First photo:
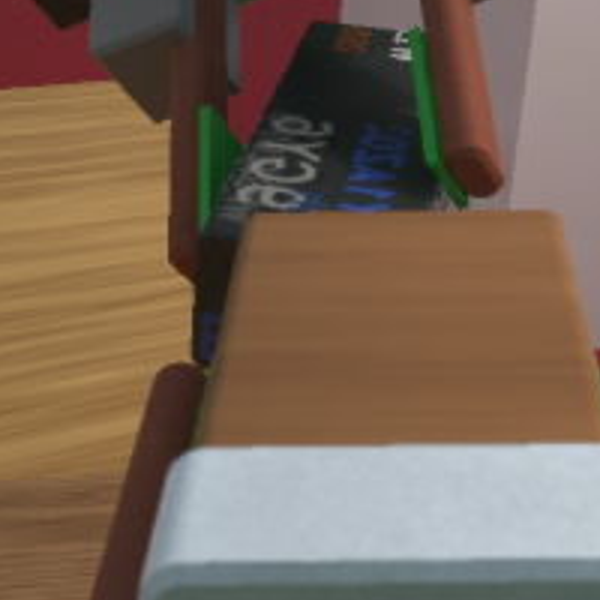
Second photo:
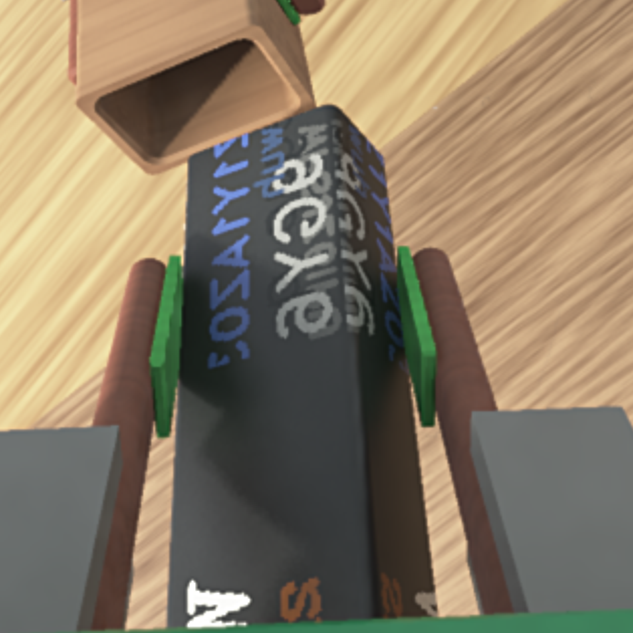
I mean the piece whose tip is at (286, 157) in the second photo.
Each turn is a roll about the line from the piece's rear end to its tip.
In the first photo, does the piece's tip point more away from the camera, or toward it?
toward

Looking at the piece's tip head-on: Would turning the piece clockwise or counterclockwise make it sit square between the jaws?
counterclockwise

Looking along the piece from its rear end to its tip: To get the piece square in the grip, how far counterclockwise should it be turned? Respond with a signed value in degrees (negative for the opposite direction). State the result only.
-29

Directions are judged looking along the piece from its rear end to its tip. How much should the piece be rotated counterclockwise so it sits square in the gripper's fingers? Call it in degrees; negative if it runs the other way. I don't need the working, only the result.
-29

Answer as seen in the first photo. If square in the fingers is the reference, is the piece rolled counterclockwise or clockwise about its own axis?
clockwise
